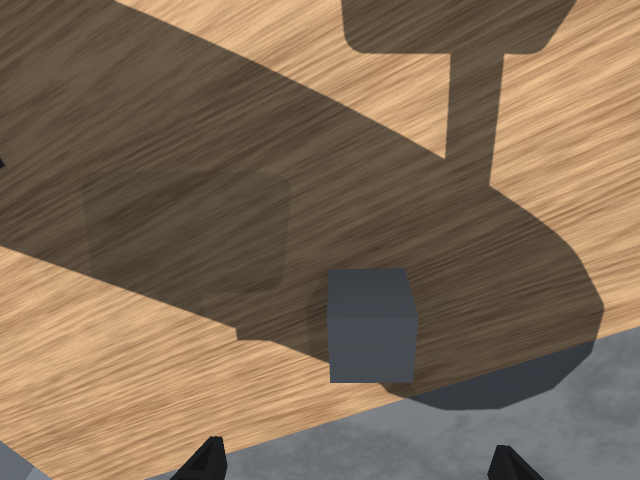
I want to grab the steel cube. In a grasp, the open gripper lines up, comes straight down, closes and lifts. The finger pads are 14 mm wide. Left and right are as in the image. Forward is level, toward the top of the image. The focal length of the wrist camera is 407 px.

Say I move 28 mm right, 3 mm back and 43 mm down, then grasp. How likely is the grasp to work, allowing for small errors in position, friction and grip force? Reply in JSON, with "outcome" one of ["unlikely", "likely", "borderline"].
{"outcome": "borderline"}
